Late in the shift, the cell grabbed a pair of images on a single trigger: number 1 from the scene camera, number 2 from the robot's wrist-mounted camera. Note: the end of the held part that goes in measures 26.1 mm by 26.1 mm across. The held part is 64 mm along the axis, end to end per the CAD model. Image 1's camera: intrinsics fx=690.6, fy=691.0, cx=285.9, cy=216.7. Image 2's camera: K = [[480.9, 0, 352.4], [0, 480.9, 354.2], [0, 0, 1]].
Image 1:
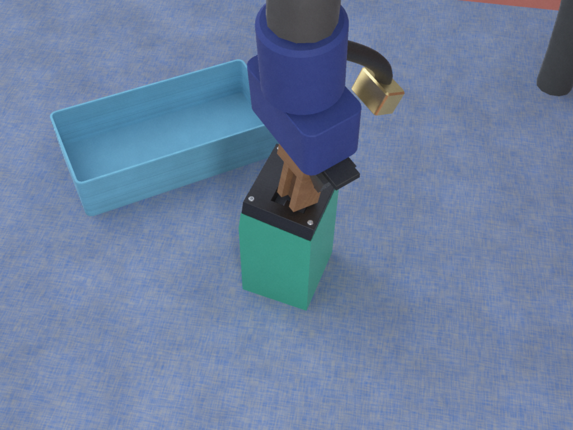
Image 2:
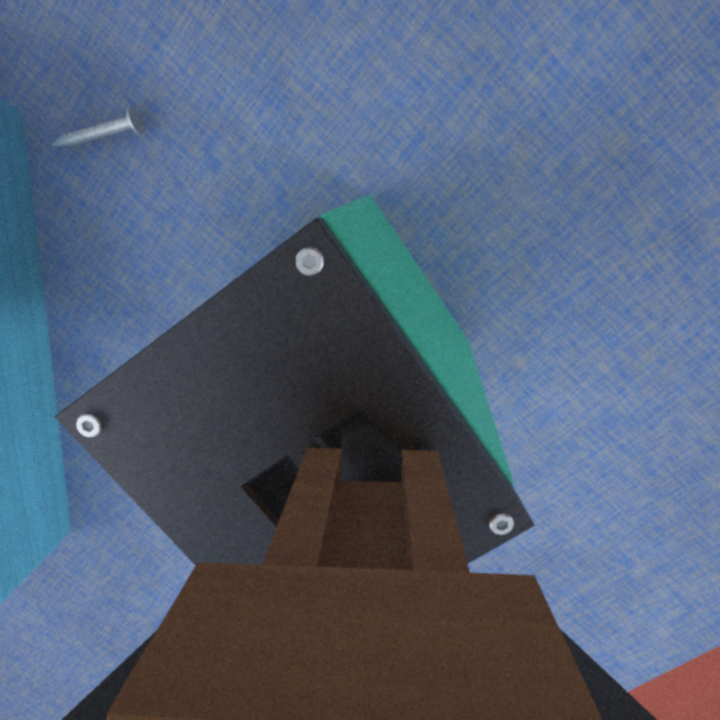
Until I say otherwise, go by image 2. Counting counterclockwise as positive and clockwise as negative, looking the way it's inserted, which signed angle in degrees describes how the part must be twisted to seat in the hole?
35°

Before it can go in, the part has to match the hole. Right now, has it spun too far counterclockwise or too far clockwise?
clockwise

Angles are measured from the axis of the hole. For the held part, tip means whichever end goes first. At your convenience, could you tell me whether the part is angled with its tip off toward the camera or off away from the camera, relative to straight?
Away

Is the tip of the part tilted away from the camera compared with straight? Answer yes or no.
yes

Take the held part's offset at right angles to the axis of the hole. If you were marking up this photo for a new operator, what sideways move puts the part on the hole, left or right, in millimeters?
Left, 5.4 mm

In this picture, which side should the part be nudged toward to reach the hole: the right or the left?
It should be nudged toward the left.

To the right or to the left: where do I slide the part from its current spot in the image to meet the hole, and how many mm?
To the left, 5.4 mm

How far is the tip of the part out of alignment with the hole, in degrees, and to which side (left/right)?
3 degrees, right

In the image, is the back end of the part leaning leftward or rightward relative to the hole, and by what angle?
Leftward, 3°

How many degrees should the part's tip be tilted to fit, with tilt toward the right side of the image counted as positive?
-3°
